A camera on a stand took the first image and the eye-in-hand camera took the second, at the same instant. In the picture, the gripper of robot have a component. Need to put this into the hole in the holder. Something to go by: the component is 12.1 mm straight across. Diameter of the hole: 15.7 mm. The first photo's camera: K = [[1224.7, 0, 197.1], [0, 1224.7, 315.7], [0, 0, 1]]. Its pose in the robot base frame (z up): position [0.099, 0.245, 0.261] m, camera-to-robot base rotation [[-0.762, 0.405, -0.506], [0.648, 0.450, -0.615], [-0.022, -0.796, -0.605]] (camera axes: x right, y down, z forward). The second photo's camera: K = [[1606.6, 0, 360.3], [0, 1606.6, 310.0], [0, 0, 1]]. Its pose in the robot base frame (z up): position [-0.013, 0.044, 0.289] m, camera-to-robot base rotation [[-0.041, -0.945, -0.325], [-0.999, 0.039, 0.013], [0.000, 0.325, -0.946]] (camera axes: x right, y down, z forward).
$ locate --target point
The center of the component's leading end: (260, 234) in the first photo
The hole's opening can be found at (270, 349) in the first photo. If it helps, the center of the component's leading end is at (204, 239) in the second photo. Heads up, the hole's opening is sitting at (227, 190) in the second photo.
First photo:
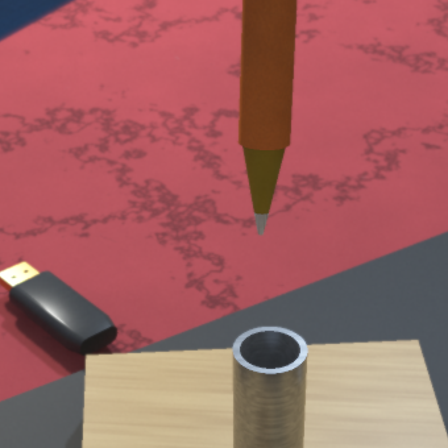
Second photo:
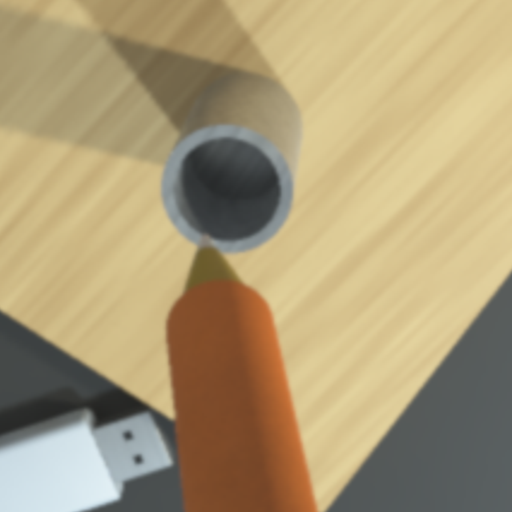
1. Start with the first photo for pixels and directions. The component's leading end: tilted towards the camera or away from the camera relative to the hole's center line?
towards

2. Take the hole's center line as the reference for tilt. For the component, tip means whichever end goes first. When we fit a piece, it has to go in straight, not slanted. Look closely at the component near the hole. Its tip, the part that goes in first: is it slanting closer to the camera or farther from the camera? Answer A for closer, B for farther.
A

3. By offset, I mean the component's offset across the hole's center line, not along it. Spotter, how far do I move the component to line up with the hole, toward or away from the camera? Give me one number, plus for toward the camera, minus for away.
-2.1 mm

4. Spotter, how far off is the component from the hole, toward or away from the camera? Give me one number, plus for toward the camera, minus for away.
+2.1 mm
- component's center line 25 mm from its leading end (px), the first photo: (264, 132)
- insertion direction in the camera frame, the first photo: [0.02, 0.80, 0.60]
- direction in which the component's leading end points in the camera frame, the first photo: [-0.02, 0.91, 0.41]
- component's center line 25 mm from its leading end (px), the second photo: (221, 339)
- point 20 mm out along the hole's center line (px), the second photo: (215, 228)
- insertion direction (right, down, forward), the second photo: [0.00, -0.32, 0.95]
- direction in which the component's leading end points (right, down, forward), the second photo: [-0.16, -0.48, 0.86]
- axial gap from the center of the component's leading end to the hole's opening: 36.9 mm
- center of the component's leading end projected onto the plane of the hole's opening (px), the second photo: (228, 167)
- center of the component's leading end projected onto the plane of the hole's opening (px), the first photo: (259, 354)

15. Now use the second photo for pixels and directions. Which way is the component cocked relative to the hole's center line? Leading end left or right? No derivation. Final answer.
left

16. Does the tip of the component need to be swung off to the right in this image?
Yes.
